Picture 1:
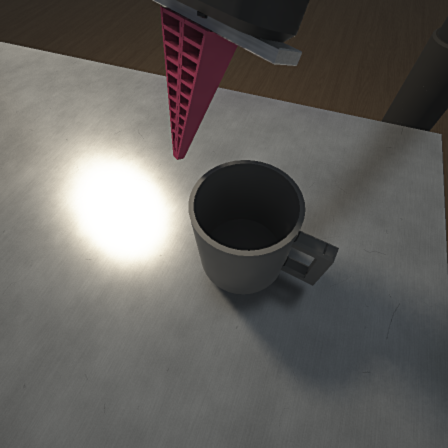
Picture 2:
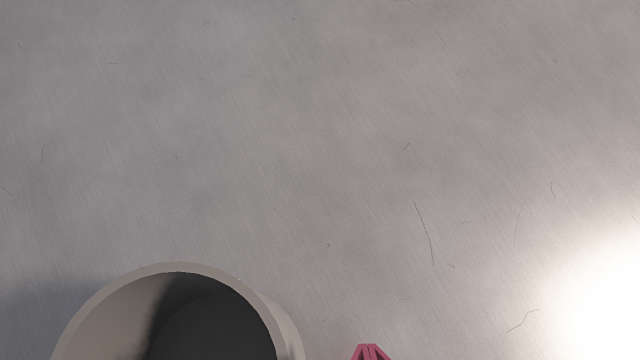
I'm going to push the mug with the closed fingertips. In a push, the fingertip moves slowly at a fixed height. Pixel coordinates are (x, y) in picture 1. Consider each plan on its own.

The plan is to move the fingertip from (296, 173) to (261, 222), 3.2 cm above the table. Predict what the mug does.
It slides along with almost no turn.

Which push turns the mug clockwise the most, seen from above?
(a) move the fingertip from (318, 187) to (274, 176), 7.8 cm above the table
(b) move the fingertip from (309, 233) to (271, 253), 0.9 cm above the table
(b)

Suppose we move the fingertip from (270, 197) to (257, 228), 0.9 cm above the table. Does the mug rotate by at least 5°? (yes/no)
no

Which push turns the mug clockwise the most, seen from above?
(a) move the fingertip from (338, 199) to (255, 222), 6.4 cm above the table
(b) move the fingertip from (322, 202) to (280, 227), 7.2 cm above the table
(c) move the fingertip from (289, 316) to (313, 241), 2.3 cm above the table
(b)

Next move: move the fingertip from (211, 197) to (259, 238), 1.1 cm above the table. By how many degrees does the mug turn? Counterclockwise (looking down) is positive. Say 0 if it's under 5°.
-28

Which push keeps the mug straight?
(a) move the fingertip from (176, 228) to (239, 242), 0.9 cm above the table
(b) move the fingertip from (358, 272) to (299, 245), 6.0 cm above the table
(b)

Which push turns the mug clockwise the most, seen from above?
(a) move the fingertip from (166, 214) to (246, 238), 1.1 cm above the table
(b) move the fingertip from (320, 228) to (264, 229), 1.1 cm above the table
(a)
